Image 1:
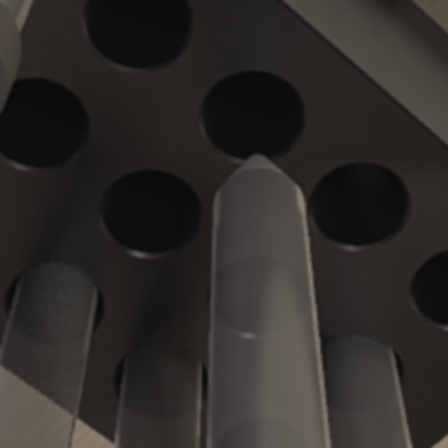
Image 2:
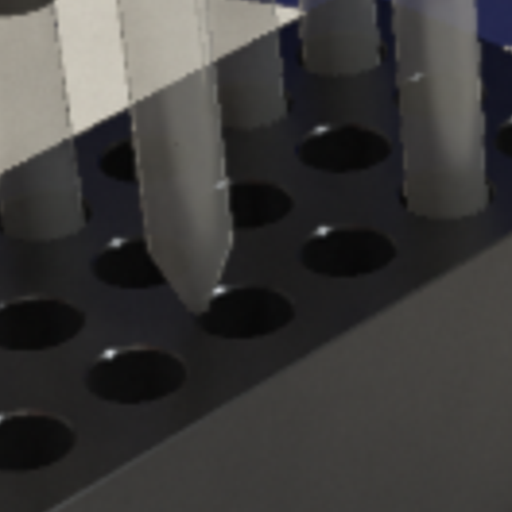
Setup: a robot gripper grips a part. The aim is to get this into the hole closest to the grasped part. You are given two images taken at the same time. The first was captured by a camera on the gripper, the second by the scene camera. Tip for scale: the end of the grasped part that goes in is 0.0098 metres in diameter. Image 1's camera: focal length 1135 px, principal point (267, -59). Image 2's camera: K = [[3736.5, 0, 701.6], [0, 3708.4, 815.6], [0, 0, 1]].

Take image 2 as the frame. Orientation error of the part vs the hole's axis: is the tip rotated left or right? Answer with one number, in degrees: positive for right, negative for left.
0
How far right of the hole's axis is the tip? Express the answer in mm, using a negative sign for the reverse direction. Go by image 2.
-5.4
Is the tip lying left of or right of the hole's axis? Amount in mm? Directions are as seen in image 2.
5.4 mm left
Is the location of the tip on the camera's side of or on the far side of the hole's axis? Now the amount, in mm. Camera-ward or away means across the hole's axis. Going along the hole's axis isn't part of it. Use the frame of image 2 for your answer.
0.0 mm
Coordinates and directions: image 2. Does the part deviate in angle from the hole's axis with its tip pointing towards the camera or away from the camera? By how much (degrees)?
0°
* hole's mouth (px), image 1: (252, 118)
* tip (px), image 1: (257, 163)
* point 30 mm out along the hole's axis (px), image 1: (258, 286)
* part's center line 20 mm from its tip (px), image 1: (261, 273)
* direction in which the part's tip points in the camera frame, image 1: [-0.03, -0.35, 0.94]
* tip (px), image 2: (197, 307)
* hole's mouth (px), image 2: (244, 310)
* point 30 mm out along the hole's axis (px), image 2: (220, 83)
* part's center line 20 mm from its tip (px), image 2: (180, 158)
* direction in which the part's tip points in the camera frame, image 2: [0.01, 0.76, 0.64]
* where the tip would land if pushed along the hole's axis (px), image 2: (198, 315)
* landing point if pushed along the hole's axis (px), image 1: (257, 159)
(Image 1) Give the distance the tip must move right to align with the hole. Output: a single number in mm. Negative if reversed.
-0.4
